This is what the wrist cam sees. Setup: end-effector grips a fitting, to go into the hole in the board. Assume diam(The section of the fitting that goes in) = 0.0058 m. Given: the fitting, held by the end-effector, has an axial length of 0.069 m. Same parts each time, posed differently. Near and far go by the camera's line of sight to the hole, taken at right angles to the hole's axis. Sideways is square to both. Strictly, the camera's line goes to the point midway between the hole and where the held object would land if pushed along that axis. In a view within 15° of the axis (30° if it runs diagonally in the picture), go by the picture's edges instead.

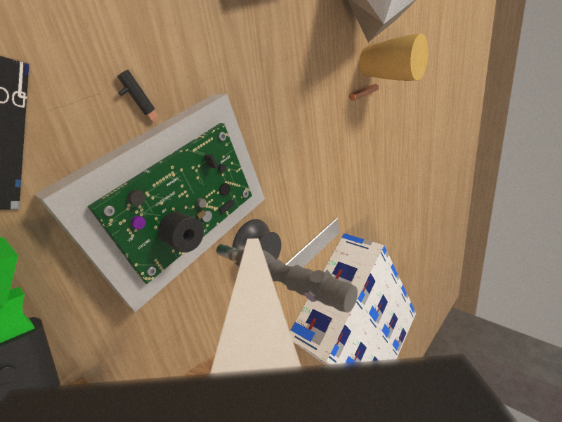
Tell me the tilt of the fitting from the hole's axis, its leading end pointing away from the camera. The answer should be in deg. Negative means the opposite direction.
-1
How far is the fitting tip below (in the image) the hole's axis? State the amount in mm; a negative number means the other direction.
-0.2
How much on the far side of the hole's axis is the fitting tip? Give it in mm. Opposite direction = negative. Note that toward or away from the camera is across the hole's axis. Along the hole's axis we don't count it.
0.2
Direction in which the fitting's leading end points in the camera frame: [-0.76, -0.18, 0.63]
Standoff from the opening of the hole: 26.4 mm

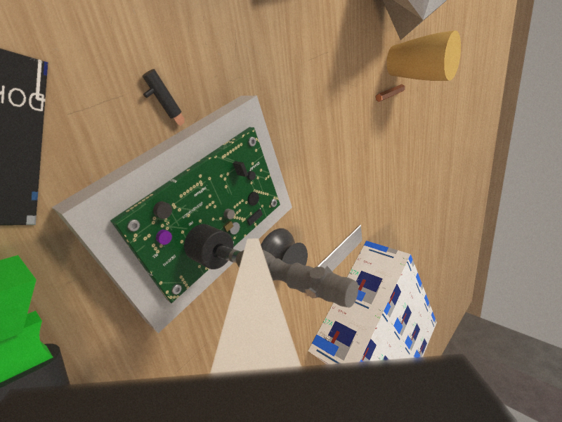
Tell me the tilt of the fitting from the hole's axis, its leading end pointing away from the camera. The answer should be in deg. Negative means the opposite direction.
0
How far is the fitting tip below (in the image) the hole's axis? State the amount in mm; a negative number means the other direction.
-0.1
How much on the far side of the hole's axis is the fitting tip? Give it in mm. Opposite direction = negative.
-0.1
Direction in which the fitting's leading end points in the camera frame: [-0.77, -0.14, 0.63]
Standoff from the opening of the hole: 1.6 mm

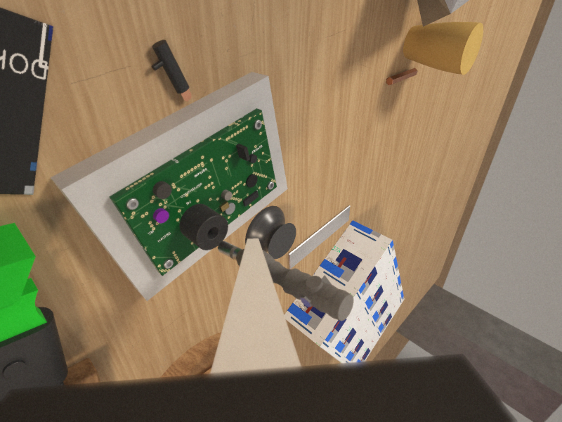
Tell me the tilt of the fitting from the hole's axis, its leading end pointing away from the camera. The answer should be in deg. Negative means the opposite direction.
8
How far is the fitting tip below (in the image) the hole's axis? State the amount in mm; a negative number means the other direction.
2.5
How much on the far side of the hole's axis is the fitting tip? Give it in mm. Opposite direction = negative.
1.5
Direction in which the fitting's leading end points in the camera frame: [-0.72, -0.23, 0.65]
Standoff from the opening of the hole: 8.5 mm

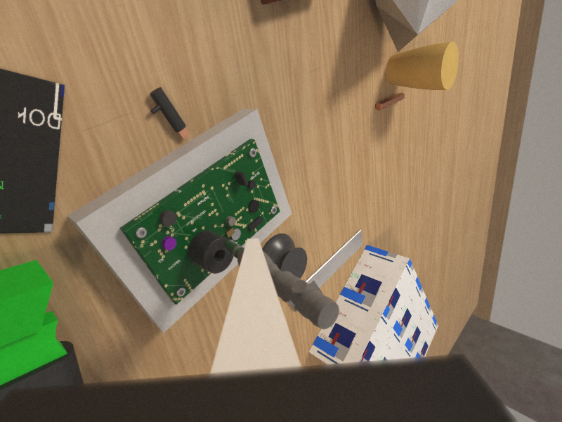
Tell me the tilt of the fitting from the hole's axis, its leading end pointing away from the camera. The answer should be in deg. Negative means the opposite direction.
7
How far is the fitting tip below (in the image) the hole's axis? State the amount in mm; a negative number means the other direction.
-6.7
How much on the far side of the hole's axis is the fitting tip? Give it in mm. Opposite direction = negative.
-5.8
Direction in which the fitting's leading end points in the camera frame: [-0.59, -0.25, 0.77]
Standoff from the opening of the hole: 8.8 mm

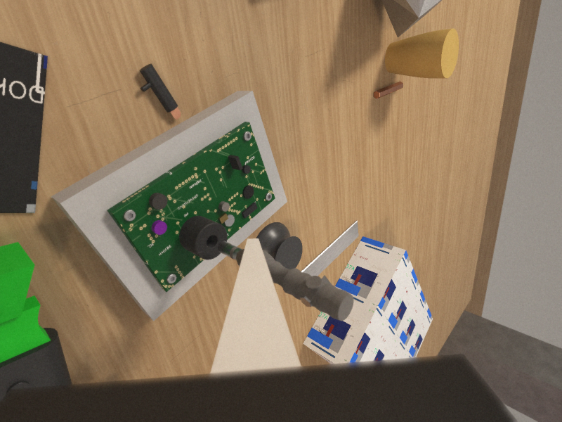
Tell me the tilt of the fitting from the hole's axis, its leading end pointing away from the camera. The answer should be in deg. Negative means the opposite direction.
0
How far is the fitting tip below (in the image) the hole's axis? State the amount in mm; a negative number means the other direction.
0.0
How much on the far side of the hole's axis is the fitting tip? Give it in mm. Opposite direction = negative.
0.0
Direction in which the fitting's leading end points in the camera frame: [-0.72, -0.23, 0.65]
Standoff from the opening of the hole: 8.2 mm
